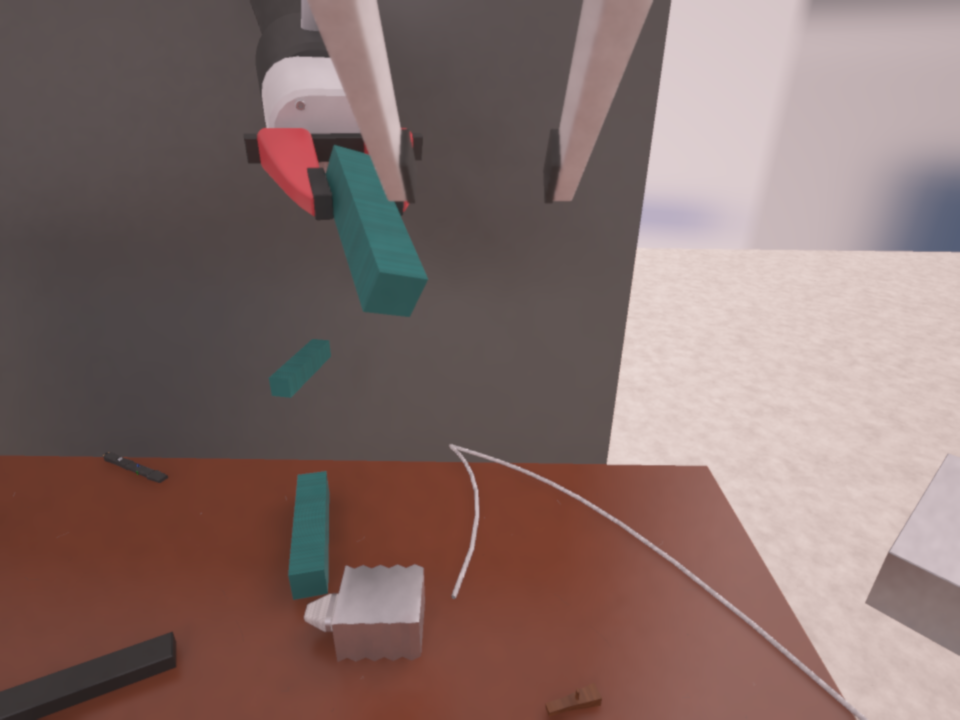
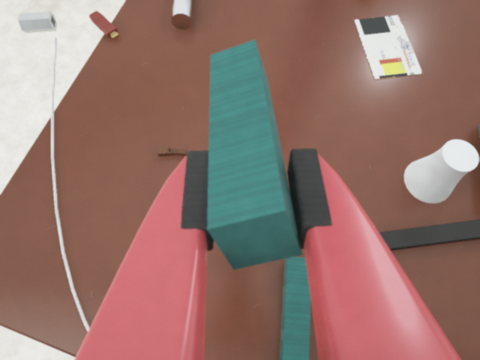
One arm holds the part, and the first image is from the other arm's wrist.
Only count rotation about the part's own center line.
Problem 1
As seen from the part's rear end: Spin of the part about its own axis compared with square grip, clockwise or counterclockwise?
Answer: Counterclockwise
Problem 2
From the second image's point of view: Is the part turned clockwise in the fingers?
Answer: No
